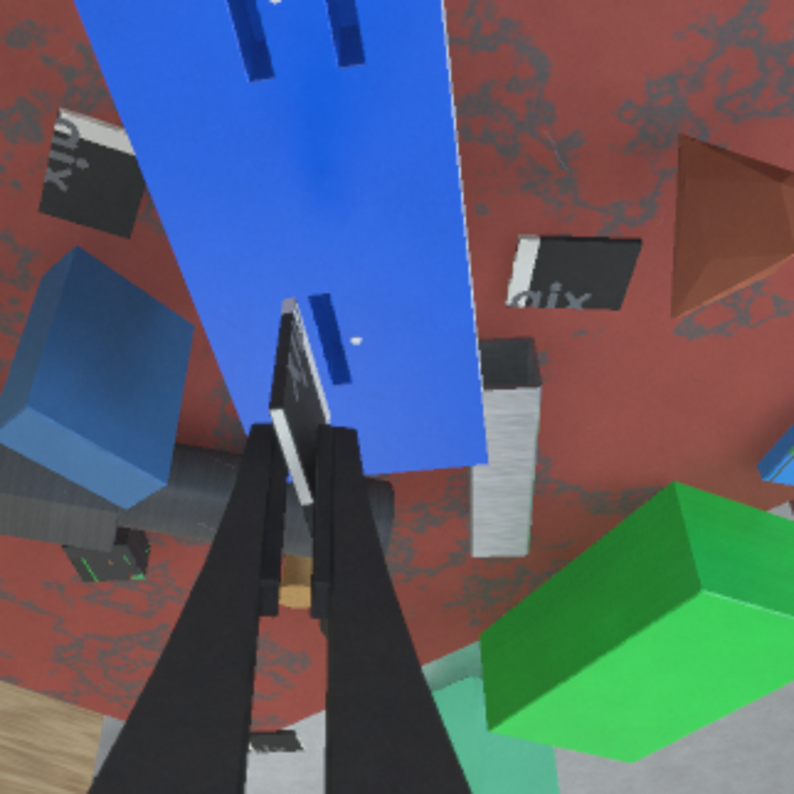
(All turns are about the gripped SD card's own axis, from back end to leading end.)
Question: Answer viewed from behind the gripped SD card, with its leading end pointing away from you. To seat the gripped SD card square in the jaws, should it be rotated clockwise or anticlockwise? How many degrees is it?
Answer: 17° clockwise

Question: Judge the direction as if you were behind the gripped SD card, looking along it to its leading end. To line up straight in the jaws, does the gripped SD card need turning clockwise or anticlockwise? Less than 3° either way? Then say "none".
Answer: clockwise

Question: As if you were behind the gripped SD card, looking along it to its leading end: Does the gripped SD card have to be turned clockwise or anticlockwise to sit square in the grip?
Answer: clockwise

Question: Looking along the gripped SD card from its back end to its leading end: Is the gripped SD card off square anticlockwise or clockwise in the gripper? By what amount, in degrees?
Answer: 17° anticlockwise
